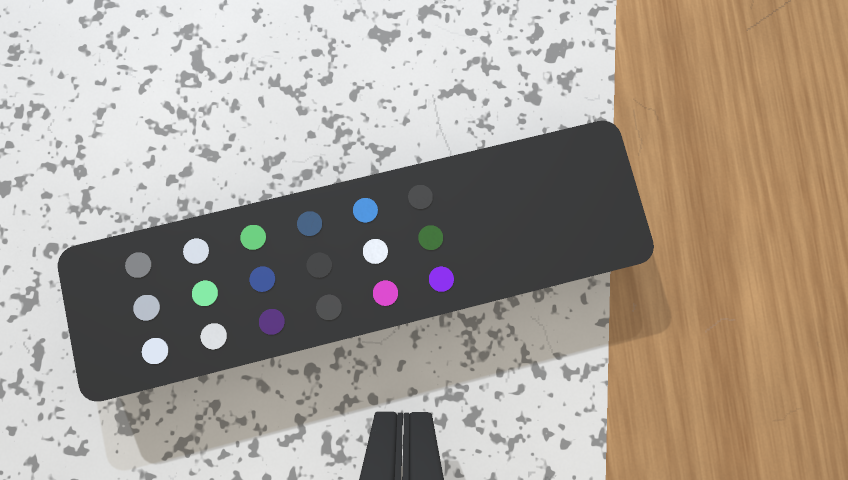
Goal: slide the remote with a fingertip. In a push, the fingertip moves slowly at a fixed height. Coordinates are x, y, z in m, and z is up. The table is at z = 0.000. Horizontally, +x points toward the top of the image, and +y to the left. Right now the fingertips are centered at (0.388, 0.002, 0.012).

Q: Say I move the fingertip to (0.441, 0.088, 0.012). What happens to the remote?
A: It slides, and turns clockwise by about 25° (seen from above).

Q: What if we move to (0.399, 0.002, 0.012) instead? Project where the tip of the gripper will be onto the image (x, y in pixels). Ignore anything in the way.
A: (403, 384)

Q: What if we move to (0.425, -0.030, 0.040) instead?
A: (536, 288)

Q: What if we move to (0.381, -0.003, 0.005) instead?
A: (419, 446)
